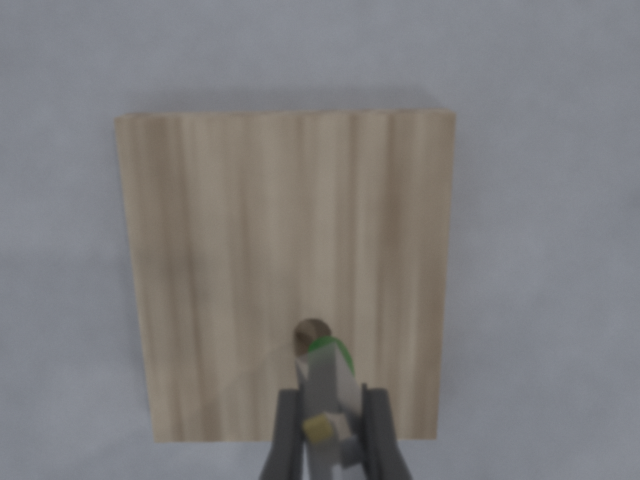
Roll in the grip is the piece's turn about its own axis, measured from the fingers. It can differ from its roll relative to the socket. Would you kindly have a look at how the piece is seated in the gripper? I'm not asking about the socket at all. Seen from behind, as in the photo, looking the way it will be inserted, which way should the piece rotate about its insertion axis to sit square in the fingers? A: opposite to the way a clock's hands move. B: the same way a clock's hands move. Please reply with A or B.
B
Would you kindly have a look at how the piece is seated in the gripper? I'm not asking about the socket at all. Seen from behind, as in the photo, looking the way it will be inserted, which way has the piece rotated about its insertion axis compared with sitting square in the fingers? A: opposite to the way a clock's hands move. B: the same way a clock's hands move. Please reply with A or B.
A
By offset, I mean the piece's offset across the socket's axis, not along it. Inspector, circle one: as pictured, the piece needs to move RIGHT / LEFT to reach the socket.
Left
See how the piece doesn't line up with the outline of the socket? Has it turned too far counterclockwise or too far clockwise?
counterclockwise
